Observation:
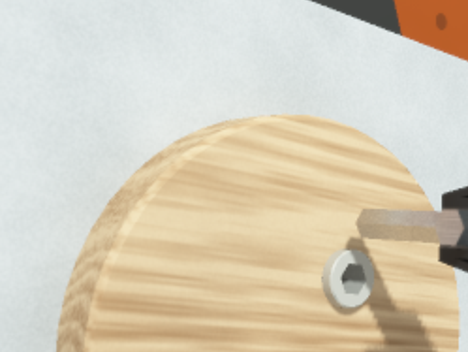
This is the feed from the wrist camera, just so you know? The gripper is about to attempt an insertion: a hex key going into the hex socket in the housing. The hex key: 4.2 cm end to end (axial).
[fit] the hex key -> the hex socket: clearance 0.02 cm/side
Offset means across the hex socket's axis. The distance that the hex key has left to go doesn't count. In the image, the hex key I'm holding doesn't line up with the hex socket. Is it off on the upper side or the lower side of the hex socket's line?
upper
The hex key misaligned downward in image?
No
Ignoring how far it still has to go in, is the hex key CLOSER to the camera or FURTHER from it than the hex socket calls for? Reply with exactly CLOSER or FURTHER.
CLOSER
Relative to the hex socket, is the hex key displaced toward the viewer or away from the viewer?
Toward the viewer
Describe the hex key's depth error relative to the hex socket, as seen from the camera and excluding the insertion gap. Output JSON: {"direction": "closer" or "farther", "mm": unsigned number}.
{"direction": "closer", "mm": 2}
